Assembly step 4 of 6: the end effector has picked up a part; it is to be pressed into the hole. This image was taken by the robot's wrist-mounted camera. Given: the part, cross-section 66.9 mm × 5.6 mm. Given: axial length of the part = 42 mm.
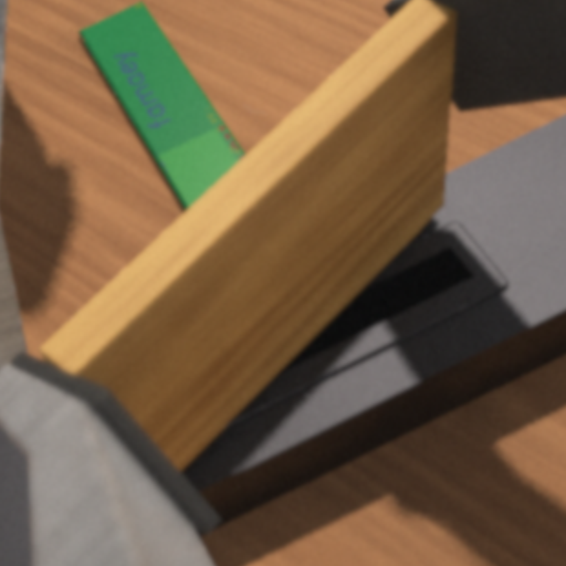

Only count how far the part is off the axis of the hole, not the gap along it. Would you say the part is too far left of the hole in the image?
No

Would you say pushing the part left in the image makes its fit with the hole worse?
No

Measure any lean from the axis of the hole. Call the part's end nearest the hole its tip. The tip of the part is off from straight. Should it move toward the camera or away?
away

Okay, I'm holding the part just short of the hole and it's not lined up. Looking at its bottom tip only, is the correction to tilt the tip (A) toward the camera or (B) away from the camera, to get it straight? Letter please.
B

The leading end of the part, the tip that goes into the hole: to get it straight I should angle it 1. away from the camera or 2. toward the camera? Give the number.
1

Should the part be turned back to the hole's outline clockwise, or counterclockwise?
clockwise

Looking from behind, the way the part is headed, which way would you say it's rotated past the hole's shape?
Counterclockwise.

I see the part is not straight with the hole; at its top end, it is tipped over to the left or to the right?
It is tipped to the left.

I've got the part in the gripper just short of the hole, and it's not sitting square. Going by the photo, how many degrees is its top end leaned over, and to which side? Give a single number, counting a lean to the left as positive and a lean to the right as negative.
2.4°

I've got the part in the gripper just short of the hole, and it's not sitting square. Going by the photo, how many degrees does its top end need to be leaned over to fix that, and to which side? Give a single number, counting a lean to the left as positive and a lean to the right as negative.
-2.4°

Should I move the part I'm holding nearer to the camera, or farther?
I should move it nearer.

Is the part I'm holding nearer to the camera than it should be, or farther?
It's farther than it should be.
